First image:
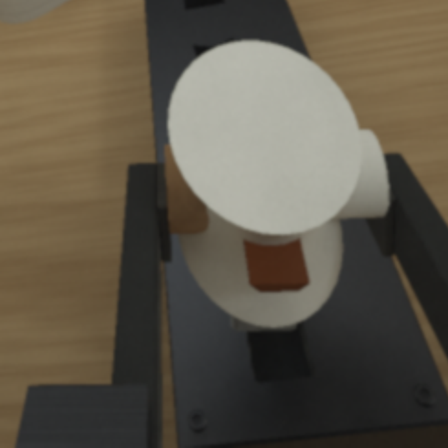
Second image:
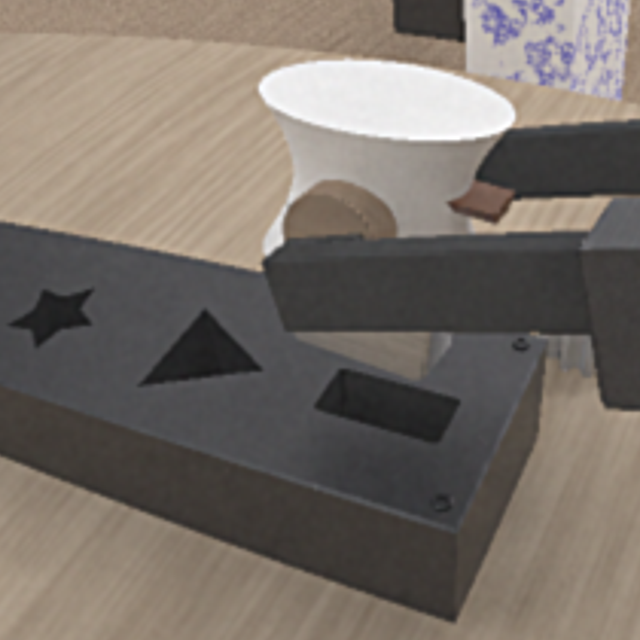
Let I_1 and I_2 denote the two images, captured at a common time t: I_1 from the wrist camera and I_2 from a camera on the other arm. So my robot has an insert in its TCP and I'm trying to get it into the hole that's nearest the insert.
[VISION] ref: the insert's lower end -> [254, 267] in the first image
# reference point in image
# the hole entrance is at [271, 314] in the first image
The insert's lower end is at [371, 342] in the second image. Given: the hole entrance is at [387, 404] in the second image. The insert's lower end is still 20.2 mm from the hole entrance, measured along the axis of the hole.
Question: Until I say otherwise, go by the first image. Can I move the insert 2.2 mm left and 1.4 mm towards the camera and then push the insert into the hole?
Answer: Not yet. That move goes the wrong way. Tilt the insert's back end 7° left and 4° away from the camera, pivoting on its leading end. Twist it 3° counterclockwise, as seen from its back end. Shift the insert 2.2 mm right and 1.4 mm towards the camera. Then push it straight in.
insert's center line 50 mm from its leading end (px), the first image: [260, 140]
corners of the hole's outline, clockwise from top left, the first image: [233, 263], [286, 255], [316, 376], [254, 383]
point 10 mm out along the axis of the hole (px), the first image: [267, 294]
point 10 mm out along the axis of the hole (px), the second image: [384, 372]
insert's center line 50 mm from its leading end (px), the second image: [383, 122]
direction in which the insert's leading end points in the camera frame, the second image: [-0.04, 0.72, 0.69]
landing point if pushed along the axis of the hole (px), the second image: [377, 408]
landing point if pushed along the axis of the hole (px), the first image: [262, 310]
